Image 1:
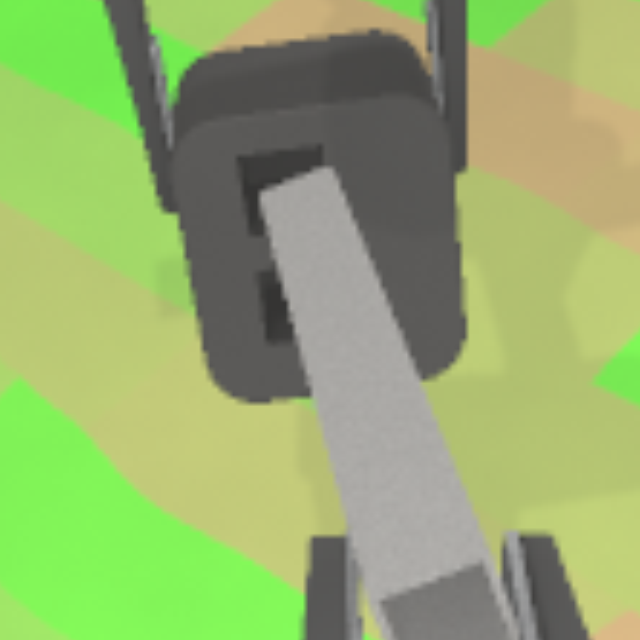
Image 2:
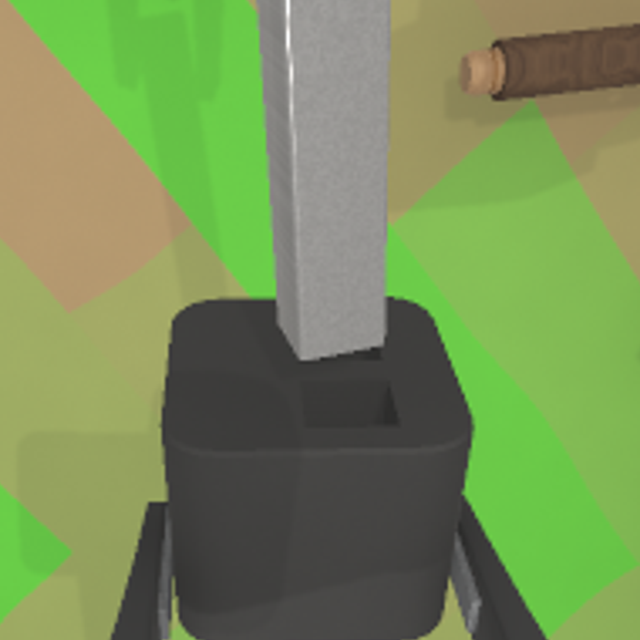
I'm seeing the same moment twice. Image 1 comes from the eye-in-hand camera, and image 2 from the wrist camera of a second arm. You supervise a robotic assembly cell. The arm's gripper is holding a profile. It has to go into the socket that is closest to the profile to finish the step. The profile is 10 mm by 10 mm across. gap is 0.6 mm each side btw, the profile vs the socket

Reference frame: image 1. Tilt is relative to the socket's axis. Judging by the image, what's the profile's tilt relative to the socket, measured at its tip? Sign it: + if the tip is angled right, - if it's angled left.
-4°
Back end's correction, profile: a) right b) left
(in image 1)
b
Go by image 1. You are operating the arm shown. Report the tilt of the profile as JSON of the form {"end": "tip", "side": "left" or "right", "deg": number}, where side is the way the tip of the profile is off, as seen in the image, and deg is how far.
{"end": "tip", "side": "left", "deg": 4}
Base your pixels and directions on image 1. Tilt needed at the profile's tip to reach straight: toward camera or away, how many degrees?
Toward, 2°
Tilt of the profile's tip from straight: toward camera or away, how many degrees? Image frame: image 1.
Away, 2°
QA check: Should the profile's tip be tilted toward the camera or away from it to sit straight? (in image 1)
The tip should be tilted 2° toward the camera.
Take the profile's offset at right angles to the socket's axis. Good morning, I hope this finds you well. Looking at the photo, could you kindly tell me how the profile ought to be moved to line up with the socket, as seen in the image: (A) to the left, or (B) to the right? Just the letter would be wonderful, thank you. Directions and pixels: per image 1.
A
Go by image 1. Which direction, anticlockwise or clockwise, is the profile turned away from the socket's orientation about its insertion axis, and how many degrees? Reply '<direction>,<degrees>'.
anticlockwise,13
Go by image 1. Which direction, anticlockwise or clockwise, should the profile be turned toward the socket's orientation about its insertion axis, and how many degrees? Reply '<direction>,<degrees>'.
clockwise,13
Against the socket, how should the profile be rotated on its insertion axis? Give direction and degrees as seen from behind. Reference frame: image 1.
Clockwise 13°
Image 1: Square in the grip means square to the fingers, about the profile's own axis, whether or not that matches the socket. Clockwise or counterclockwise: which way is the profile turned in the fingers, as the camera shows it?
counterclockwise
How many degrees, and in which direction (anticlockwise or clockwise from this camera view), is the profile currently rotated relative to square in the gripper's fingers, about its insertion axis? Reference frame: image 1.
20°, anticlockwise
